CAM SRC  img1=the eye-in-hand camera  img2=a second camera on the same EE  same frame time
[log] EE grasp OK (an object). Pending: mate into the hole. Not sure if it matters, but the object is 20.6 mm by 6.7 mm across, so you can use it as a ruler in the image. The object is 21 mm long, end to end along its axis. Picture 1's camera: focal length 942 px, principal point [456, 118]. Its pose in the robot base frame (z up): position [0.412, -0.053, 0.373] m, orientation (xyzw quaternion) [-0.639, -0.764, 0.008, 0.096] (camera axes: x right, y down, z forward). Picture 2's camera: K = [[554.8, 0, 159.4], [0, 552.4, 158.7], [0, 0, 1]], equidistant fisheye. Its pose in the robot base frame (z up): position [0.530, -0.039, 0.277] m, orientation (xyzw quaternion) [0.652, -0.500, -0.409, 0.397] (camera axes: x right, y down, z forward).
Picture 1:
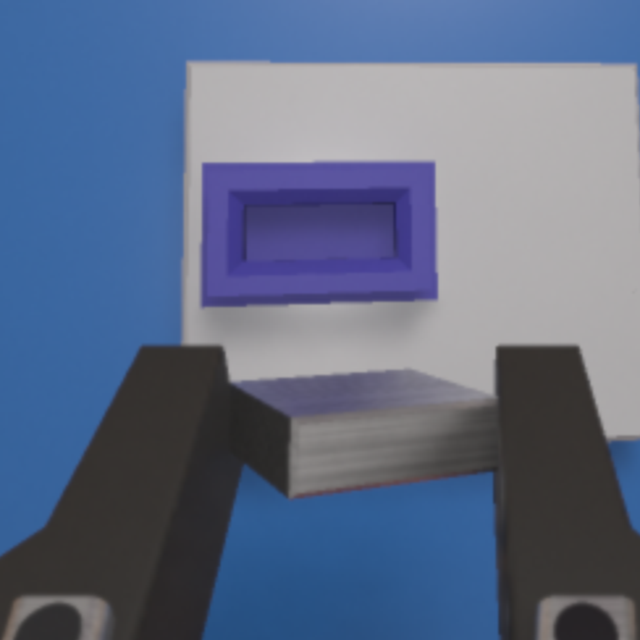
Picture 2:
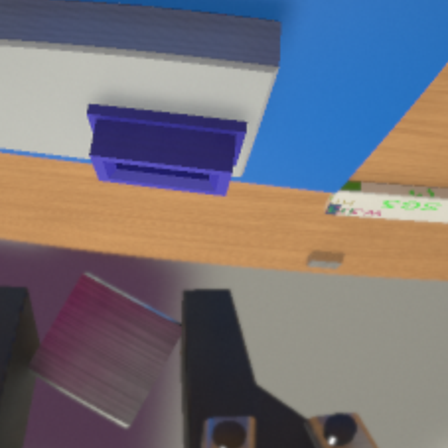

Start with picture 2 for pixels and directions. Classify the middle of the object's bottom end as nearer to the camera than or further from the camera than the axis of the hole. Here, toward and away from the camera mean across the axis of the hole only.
Nearer

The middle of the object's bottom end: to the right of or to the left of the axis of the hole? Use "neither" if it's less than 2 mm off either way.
neither

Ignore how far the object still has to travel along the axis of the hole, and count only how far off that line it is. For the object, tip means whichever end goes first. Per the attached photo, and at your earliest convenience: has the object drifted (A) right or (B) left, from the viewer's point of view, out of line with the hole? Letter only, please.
B

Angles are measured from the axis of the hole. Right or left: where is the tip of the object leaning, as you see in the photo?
right

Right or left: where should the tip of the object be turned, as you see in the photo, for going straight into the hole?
left

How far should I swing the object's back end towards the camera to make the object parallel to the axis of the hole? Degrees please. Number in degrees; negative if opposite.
-0.5

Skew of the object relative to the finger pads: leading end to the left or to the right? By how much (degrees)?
28.5 degrees right

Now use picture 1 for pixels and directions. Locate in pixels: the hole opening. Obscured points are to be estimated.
[320, 231]

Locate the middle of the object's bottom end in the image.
[321, 405]

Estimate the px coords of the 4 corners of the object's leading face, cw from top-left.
[232, 386], [403, 373], [402, 424], [230, 441]

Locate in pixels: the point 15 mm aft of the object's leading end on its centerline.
[377, 433]

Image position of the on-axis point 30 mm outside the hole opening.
[319, 226]

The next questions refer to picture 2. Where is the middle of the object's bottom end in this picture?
[135, 300]

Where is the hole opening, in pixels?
[161, 177]

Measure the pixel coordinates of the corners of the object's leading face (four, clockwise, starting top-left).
[87, 272], [183, 324], [181, 326], [90, 277]

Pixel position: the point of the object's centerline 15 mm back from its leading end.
[94, 371]

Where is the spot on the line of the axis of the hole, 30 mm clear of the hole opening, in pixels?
[142, 306]

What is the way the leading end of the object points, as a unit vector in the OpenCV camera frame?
[0.48, -0.81, 0.33]

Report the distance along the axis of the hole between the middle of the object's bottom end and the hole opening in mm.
30.8 mm

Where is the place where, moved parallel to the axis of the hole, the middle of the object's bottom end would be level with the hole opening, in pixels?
[158, 145]

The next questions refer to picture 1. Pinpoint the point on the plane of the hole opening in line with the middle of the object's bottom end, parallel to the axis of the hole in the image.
[322, 369]

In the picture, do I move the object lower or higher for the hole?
Move it higher in the picture.

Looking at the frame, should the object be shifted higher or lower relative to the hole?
Higher
